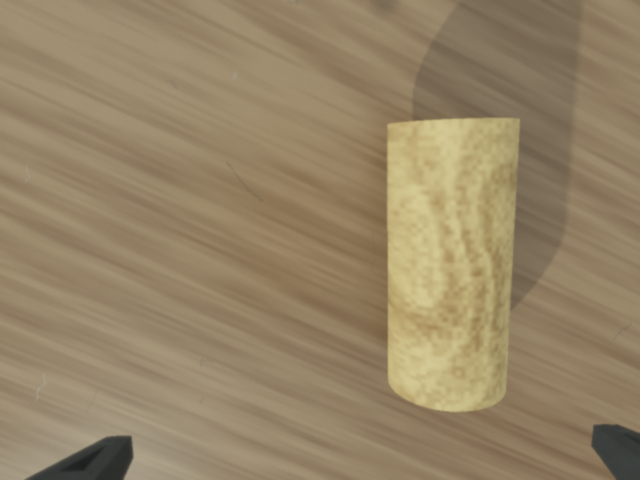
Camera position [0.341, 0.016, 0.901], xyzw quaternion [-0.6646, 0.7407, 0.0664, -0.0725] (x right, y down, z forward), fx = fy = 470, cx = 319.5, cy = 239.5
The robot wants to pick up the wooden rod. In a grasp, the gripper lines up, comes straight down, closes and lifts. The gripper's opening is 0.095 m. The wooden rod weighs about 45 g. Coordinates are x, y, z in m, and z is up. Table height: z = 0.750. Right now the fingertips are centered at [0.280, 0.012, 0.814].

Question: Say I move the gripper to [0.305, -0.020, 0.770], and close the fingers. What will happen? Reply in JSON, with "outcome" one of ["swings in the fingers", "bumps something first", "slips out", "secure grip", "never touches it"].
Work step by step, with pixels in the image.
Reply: Open fingertips: [285, 261] and [614, 255]
Their height above the table: 0.020 m
Way in: clear.
The fingers overlap it by 0.015 m from their tips.
Width at the pads: 0.034 m
Once gripped, the pads press on it about 5° from head-on.
Weight: about 45 g
Center of mass: [448, 258], 0.001 m horizontally from the middle of where it's gripped
The pads can hold that.
Answer: {"outcome": "secure grip"}
